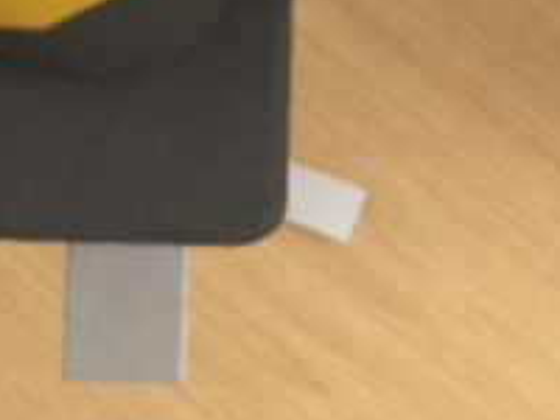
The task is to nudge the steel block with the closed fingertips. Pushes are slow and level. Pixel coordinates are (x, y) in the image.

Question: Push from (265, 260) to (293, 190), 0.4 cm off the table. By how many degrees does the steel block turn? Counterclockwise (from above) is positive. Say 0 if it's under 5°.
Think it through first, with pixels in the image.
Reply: In the image, it goes mostly up.
The center of mass is at (311, 199).
The push's line passes left of the center of mass.
Pushing up, left of the center of mass, turns it clockwise.
Answer: -26
